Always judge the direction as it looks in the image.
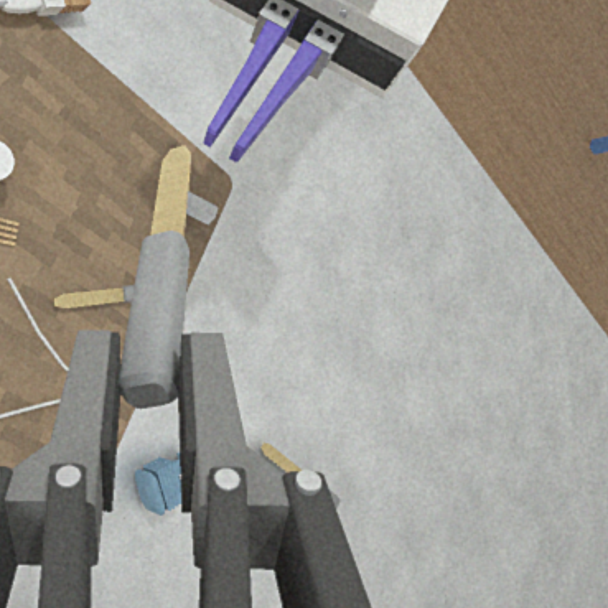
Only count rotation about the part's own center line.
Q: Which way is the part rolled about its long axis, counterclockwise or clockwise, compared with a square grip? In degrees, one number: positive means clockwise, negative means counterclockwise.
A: -22.4
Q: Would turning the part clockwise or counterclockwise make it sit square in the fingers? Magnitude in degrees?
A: Clockwise, 22.4 degrees
